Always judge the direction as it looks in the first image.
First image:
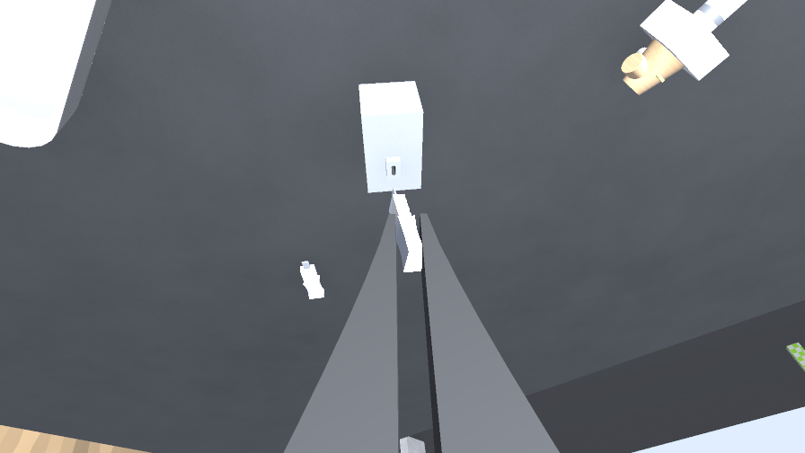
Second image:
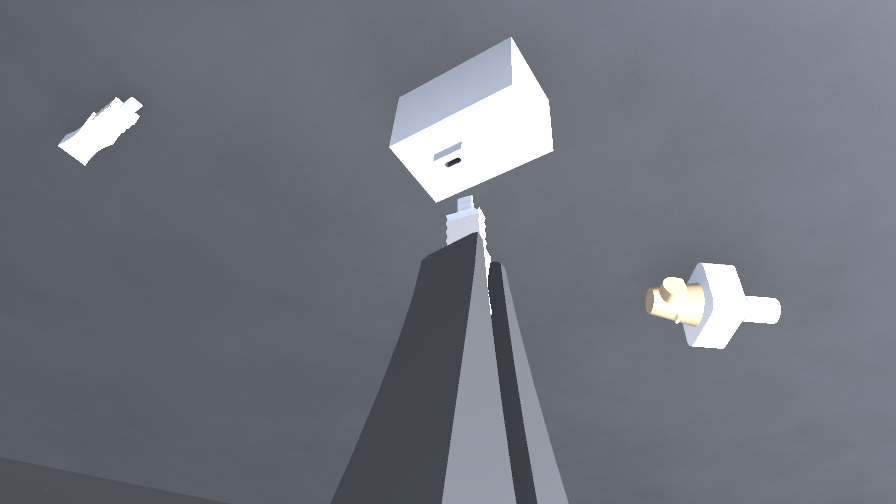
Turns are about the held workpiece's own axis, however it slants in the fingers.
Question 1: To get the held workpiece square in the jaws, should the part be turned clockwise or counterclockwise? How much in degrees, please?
counterclockwise, 11 deg
